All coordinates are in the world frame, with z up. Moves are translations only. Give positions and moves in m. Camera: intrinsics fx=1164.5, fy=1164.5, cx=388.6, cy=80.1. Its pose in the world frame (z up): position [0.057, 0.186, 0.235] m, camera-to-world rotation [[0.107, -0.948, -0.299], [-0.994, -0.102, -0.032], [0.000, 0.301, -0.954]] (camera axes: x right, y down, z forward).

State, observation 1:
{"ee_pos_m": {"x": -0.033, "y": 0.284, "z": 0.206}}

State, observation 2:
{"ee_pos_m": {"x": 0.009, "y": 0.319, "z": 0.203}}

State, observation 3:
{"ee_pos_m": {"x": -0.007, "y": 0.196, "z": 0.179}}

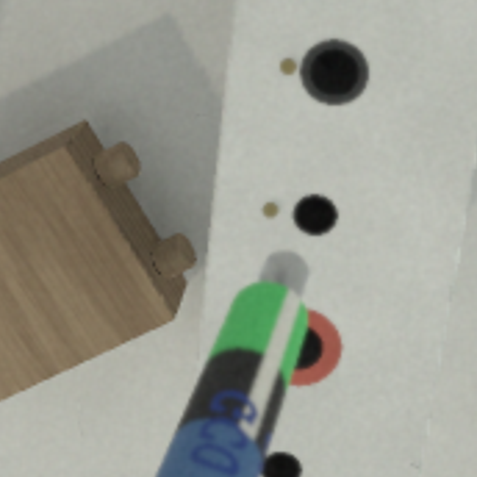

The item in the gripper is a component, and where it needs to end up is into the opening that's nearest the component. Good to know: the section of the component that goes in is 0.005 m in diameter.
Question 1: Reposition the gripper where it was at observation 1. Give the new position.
{"x": -0.033, "y": 0.284, "z": 0.206}
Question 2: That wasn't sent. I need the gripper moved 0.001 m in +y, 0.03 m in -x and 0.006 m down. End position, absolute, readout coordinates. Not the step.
{"x": -0.037, "y": 0.197, "z": 0.173}
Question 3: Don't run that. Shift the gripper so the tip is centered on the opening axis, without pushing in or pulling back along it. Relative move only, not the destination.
{"x": -0.003, "y": -0.002, "z": 0.000}
